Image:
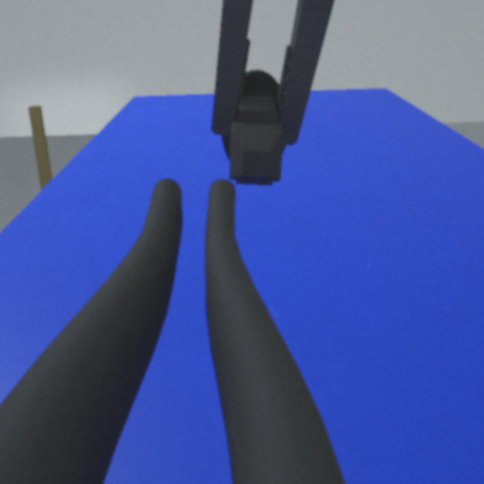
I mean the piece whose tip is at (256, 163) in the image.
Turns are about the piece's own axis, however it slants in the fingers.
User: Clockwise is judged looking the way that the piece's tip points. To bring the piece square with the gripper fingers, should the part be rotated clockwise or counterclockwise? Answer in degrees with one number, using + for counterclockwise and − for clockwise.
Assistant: 6
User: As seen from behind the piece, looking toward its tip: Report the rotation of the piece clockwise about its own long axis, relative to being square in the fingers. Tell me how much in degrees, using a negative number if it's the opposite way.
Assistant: 6
